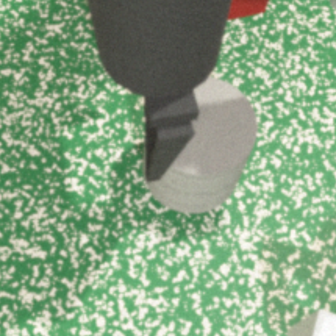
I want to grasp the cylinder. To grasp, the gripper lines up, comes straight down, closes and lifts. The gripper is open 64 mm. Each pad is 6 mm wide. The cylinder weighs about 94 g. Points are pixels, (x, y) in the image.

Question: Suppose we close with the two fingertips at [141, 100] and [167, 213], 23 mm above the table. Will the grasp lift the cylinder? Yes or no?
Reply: No
